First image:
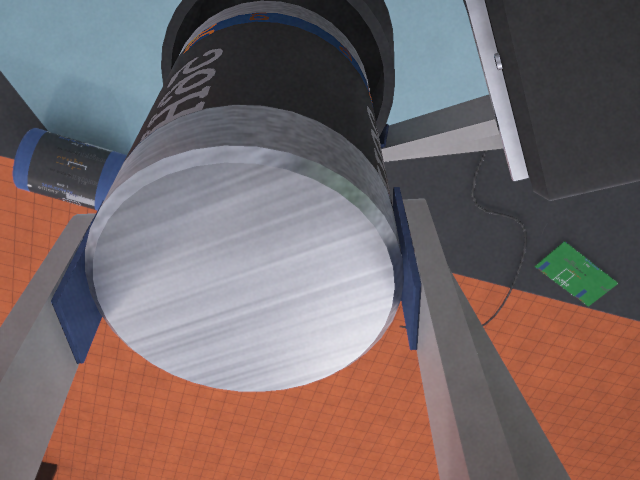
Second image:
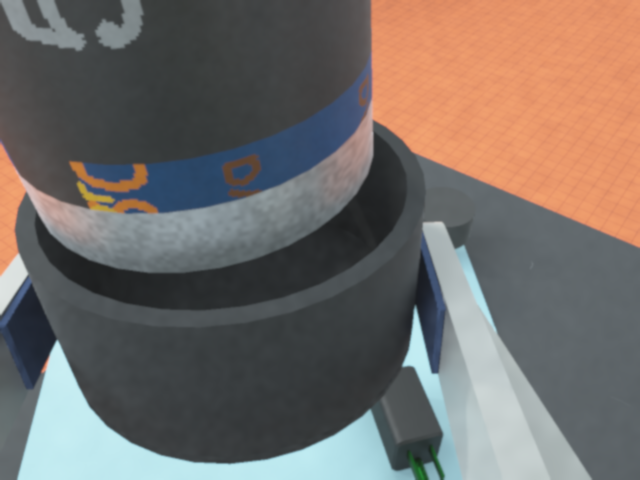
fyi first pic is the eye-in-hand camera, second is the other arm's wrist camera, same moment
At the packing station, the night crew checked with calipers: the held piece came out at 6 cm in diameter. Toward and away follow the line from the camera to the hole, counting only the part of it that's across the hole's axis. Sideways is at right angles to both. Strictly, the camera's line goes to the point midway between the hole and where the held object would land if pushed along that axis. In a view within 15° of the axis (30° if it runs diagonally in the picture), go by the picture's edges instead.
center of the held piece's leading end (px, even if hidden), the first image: (271, 100)
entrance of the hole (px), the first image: (276, 85)
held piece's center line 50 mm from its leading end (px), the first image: (260, 183)
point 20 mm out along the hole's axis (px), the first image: (266, 111)
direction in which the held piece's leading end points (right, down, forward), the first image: [-0.01, -0.59, 0.81]
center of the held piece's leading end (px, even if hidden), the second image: (209, 159)
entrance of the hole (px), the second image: (225, 180)
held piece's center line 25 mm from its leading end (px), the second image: (176, 28)
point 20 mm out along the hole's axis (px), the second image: (209, 76)
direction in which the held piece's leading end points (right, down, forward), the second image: [0.07, 0.72, 0.69]
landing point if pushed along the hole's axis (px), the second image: (211, 173)
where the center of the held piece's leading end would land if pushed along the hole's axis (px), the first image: (273, 96)

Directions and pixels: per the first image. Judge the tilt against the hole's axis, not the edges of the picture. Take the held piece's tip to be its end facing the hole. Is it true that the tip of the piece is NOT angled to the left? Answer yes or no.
no

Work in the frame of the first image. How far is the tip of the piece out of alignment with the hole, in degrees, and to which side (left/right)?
5 degrees, left

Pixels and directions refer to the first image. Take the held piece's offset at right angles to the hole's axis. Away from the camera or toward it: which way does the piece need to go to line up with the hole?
toward

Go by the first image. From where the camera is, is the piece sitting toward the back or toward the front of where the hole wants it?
back
